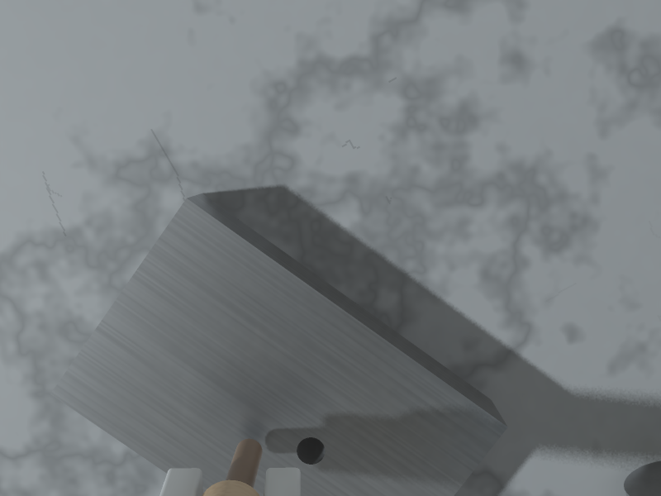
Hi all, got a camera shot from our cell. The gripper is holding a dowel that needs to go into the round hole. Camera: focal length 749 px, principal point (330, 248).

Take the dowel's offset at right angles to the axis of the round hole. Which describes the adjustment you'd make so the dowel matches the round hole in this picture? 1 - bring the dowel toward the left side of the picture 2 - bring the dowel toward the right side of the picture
2
